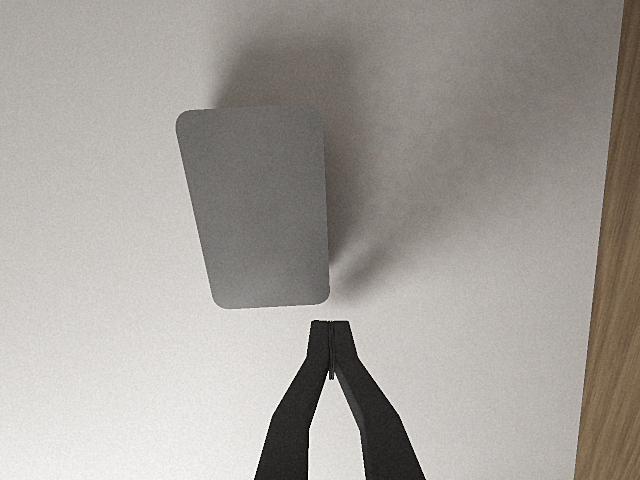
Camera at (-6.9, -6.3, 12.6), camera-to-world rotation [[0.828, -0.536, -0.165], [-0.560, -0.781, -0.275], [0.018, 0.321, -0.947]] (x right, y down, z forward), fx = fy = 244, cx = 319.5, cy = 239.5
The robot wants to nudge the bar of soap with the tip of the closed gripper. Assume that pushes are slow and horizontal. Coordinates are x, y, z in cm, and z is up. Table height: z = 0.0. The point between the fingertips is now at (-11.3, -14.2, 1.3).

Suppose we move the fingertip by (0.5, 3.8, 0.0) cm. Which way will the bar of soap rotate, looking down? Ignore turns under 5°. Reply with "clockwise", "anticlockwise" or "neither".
neither

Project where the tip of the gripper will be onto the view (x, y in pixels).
(296, 273)
